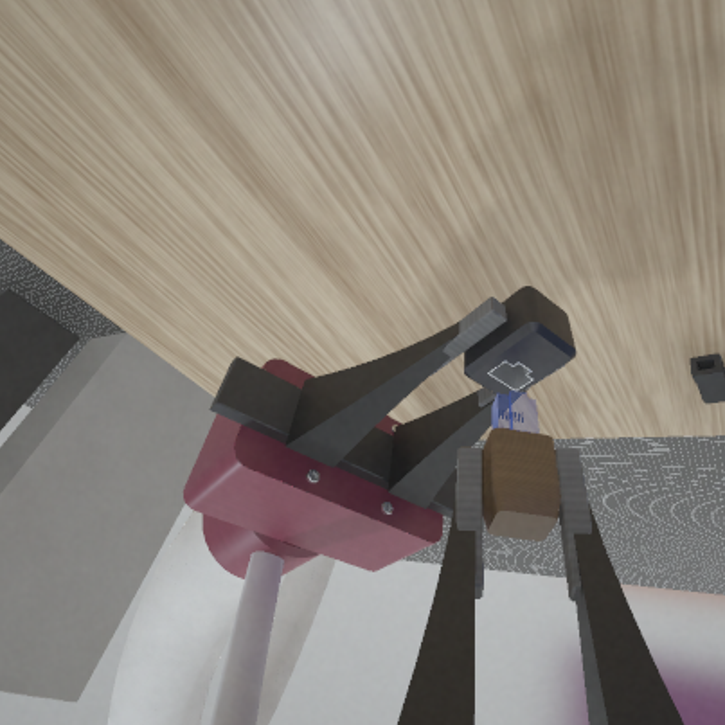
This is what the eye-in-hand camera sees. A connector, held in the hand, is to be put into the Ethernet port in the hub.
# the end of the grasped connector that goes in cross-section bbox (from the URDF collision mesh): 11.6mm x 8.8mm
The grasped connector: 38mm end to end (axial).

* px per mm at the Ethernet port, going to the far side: 2.1
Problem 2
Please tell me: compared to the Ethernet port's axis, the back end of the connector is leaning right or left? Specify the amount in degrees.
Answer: 1° left
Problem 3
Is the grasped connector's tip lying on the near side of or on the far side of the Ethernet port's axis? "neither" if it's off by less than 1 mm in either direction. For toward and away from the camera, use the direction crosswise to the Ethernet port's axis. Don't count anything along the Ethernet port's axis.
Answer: neither
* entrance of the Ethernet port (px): (510, 376)
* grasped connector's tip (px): (513, 402)
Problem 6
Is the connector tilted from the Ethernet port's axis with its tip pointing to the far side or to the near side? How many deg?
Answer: 2° to the far side
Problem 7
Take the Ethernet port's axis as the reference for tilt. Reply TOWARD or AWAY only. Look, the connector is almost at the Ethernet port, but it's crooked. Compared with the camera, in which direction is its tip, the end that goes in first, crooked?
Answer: AWAY
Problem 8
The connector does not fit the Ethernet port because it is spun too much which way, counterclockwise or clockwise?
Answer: counterclockwise
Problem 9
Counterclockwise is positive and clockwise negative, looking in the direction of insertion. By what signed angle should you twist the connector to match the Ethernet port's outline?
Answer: -30°
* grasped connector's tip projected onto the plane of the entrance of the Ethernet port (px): (510, 376)
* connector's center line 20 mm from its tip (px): (517, 461)
